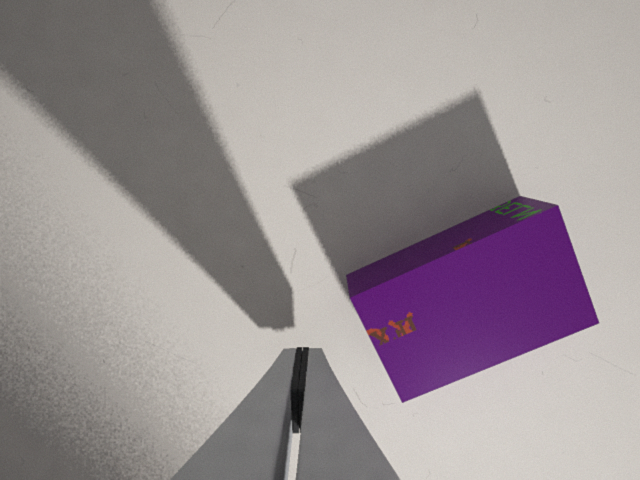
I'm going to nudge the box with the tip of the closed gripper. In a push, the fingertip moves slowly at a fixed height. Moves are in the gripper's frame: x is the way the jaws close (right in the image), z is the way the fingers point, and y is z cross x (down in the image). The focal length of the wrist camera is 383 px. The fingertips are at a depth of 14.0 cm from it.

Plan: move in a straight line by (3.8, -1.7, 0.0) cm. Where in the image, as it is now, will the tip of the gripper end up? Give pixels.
(407, 320)

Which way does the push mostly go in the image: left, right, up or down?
right

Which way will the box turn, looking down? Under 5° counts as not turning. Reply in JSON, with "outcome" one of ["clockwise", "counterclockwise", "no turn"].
{"outcome": "no turn"}

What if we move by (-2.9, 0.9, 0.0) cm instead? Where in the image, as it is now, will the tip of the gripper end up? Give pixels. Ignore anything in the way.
(226, 388)
